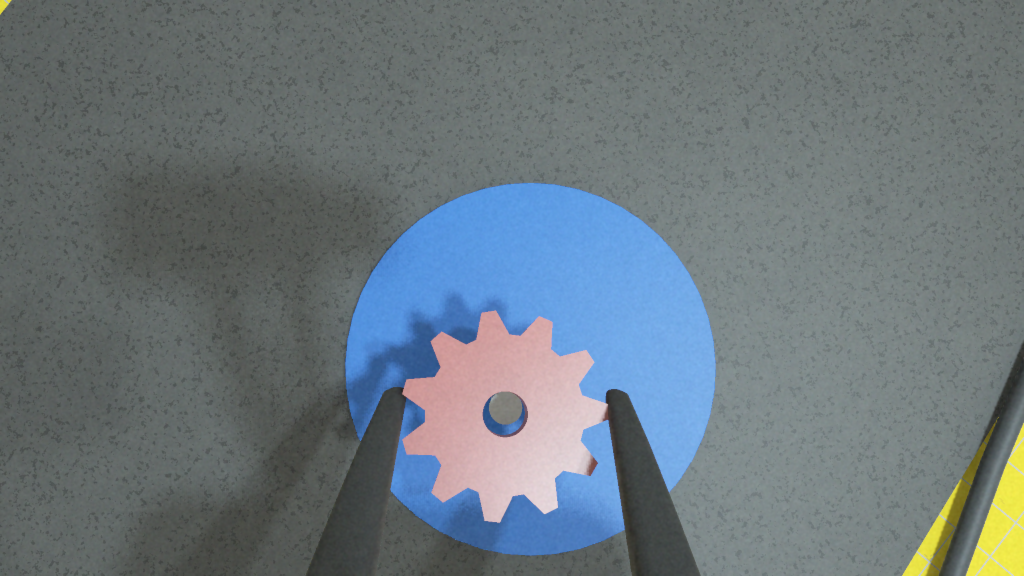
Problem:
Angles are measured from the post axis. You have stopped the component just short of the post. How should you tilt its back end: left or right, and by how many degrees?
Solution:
Left, 3.2°
